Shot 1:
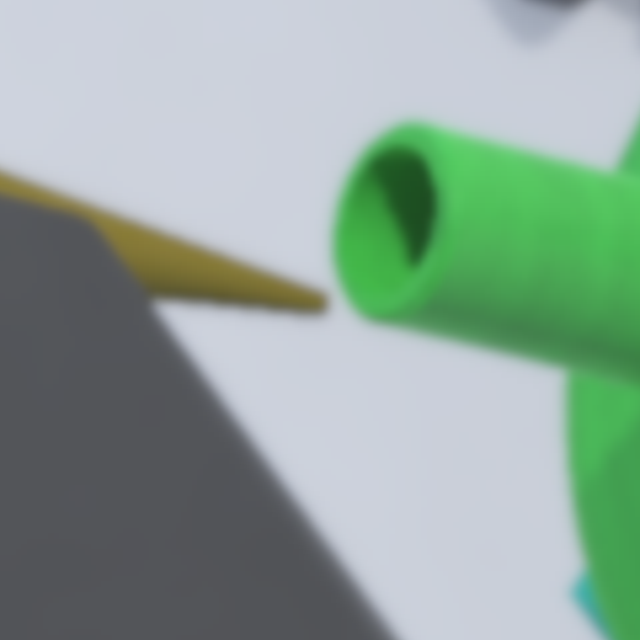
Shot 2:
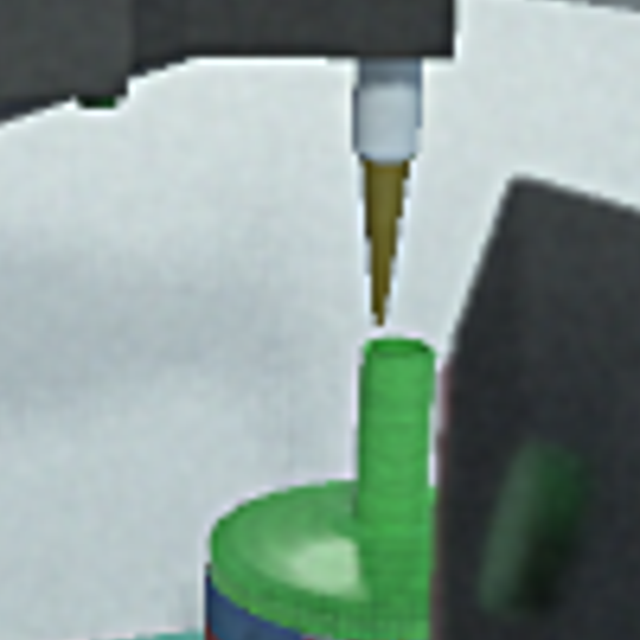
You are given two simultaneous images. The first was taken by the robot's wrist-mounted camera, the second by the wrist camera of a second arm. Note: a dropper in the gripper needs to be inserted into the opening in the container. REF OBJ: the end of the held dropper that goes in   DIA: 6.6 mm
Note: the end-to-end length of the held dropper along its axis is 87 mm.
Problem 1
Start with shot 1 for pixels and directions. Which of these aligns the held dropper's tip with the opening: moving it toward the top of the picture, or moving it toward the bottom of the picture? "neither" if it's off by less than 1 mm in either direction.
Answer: up
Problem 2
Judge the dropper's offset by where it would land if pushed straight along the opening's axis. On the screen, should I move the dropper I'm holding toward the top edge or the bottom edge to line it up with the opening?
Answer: top
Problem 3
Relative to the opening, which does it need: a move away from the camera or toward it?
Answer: toward
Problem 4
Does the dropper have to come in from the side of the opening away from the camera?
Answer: Yes
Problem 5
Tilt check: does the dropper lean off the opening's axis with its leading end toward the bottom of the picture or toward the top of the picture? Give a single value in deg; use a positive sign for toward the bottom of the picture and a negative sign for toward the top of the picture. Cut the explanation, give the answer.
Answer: -1
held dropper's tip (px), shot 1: (322, 304)
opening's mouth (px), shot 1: (387, 220)
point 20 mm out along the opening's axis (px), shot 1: (1, 122)
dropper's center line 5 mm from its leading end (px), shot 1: (228, 282)
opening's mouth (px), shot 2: (399, 348)
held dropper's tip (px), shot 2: (379, 325)
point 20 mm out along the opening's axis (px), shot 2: (408, 195)
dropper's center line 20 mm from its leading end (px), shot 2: (384, 174)
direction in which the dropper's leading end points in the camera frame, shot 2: [-0.06, 0.91, 0.40]
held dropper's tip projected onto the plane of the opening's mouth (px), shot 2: (378, 337)
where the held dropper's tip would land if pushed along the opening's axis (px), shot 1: (351, 311)
